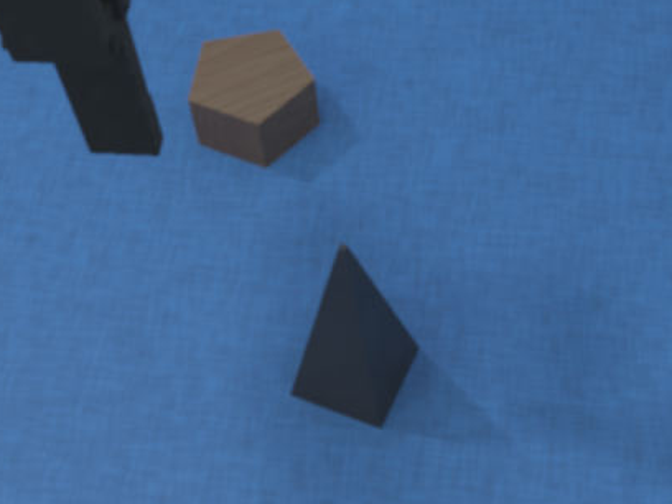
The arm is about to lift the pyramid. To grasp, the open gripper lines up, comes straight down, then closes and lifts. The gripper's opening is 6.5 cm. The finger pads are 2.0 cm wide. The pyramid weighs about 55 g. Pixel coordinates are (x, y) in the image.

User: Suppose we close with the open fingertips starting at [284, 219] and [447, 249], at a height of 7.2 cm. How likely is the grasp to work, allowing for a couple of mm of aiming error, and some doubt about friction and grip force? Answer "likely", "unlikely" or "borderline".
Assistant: unlikely
